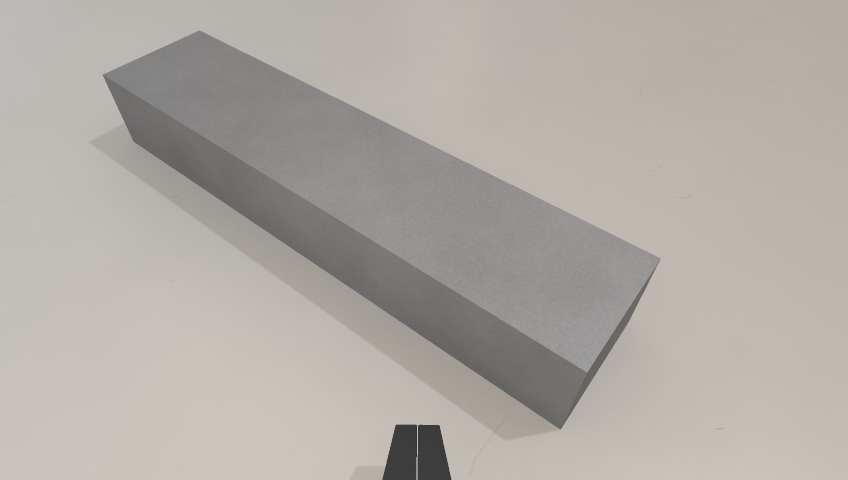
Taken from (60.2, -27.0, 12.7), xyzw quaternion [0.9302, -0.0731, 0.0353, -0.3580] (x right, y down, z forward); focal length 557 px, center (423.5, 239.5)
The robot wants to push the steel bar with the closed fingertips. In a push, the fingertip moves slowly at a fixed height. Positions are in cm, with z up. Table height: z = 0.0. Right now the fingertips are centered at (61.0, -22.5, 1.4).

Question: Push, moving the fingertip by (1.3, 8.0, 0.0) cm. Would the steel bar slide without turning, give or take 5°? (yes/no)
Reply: no

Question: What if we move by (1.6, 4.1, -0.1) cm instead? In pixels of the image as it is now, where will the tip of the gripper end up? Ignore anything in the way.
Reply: (454, 284)
